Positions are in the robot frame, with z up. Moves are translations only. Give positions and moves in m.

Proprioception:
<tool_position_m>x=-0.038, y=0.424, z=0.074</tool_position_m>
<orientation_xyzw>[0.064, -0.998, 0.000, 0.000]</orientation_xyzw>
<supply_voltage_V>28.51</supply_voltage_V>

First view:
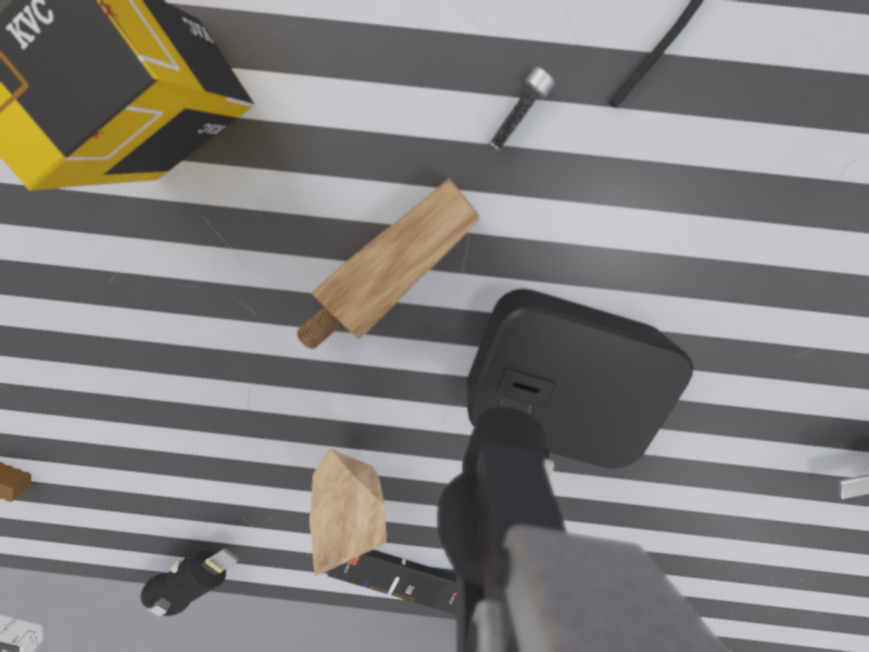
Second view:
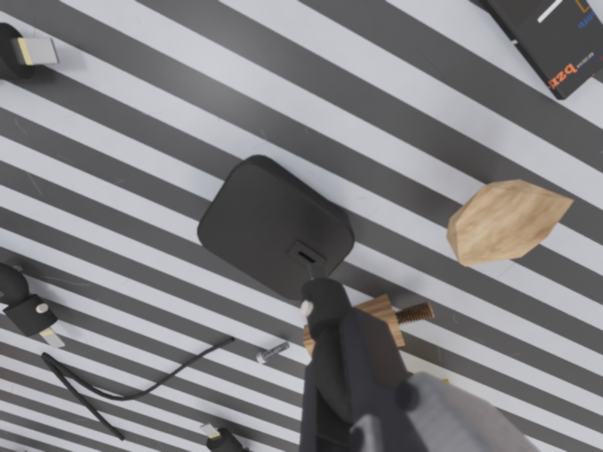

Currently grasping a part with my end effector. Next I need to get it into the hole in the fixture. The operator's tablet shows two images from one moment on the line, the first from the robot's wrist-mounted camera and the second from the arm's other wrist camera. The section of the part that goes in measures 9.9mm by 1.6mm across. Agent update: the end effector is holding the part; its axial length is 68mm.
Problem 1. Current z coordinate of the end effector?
0.074 m
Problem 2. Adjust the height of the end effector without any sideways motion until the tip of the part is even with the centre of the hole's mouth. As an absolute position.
x=-0.038, y=0.424, z=0.067
